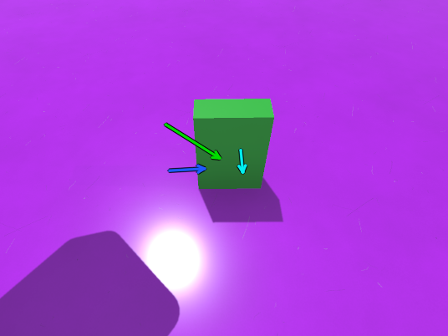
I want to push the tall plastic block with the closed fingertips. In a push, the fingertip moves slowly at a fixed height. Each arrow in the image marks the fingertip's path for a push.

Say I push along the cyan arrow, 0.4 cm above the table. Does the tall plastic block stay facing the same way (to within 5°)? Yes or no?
No
